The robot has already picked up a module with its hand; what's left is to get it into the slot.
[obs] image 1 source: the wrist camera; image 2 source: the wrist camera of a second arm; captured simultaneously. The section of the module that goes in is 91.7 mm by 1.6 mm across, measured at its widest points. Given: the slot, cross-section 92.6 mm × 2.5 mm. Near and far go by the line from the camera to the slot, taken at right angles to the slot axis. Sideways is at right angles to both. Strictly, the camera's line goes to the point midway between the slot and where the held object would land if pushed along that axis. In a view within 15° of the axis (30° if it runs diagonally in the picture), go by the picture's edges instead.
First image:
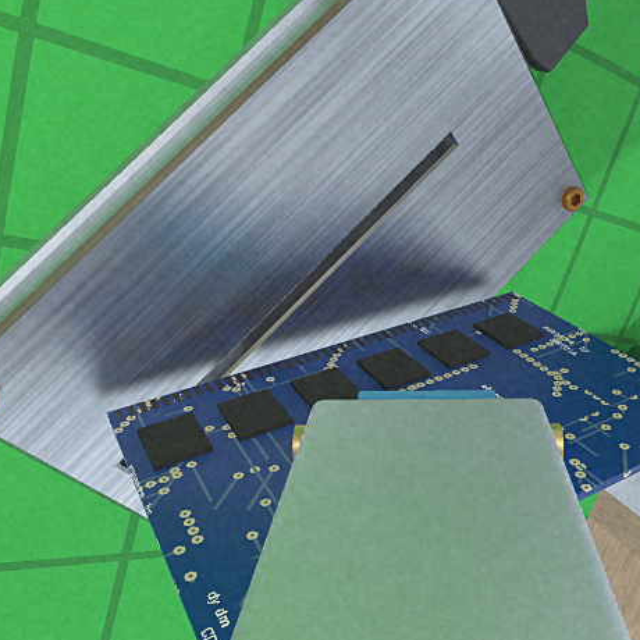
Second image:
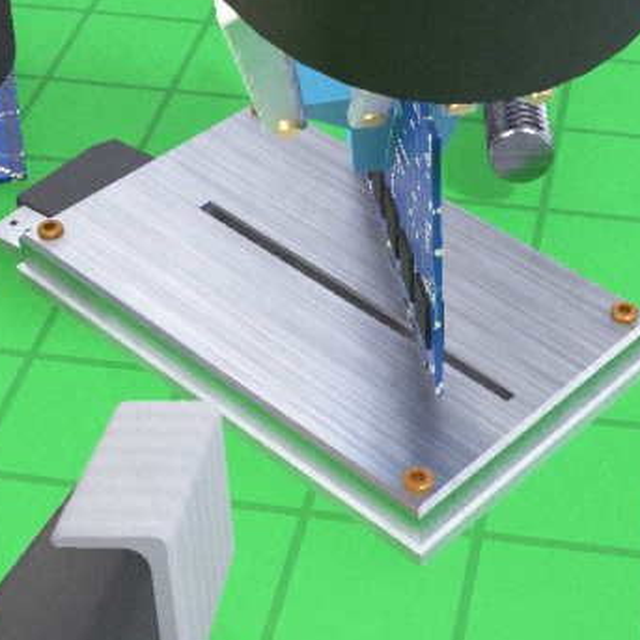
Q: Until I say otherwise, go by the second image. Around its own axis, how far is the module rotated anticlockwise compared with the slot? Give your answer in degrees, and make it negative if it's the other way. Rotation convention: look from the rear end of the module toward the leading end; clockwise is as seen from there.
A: -34
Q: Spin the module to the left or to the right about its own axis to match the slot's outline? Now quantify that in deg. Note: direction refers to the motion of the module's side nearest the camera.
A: 34 deg right
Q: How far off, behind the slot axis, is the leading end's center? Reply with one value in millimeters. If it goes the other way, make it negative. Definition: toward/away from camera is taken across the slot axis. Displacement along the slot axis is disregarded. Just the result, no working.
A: 8.6
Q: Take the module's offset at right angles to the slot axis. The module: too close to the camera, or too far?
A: Too far
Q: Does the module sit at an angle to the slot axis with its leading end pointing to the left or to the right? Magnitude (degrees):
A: 0 deg
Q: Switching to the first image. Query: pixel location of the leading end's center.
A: [337, 346]
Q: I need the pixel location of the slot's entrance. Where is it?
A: [293, 299]
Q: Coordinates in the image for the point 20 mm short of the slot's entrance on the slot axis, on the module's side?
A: [337, 339]
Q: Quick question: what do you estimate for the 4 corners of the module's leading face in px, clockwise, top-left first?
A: [119, 408], [503, 293], [503, 299], [121, 415]
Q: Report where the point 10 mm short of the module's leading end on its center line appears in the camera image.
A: [359, 367]
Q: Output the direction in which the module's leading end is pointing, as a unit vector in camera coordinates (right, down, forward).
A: [-0.51, -0.41, 0.75]
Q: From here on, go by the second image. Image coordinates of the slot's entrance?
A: [348, 294]
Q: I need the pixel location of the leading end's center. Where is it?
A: [391, 252]
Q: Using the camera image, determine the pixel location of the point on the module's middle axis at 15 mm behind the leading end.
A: [388, 197]
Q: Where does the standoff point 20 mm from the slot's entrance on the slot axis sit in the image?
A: [343, 221]
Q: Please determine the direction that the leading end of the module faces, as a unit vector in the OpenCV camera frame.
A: [-0.01, 0.68, 0.73]
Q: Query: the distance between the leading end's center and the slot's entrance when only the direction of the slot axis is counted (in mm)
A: 4.0
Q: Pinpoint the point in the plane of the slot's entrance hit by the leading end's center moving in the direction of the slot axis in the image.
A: [391, 266]
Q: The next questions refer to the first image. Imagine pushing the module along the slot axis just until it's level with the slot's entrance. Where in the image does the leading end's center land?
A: [329, 338]
